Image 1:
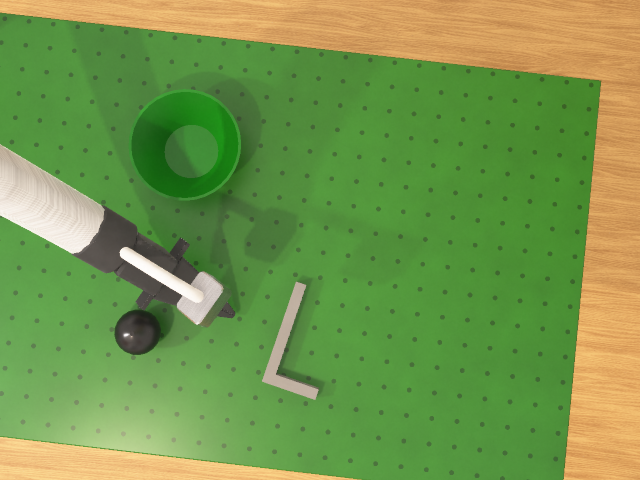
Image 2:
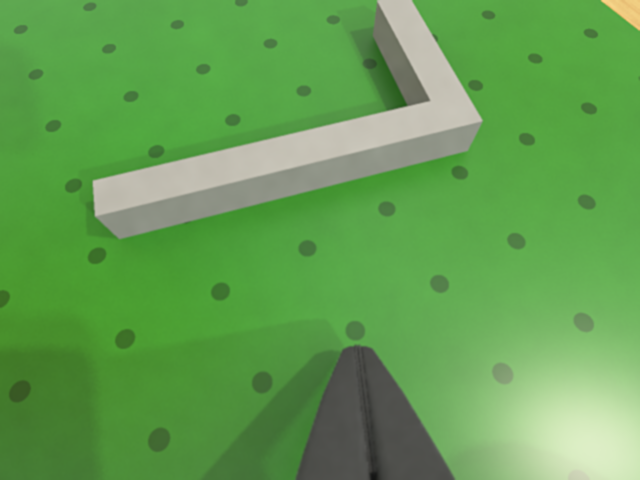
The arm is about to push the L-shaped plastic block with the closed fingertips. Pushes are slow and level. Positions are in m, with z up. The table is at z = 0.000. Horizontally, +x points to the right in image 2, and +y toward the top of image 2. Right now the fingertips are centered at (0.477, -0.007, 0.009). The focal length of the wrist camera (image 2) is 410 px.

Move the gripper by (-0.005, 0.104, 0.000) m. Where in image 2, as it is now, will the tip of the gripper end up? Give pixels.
(334, 86)

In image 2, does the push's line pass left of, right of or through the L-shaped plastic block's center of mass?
Through it

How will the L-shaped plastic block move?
It slides along with almost no turn.

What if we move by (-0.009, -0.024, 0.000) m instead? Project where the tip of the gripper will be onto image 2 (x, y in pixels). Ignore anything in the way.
(326, 443)

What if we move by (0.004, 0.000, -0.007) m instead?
(366, 357)

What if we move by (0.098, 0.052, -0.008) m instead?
(620, 210)

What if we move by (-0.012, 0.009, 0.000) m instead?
(314, 322)

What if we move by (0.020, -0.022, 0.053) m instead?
(521, 439)
